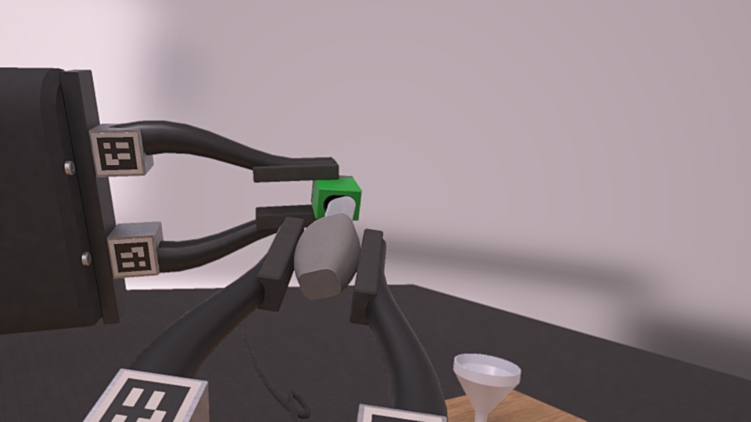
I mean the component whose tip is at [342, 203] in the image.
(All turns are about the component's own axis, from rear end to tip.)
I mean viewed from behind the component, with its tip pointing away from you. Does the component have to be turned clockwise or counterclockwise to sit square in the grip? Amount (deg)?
25 degrees clockwise

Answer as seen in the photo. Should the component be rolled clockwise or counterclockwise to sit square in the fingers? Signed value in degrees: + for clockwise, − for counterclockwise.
25

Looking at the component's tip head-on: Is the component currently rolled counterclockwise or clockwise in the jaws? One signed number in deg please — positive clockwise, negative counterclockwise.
25
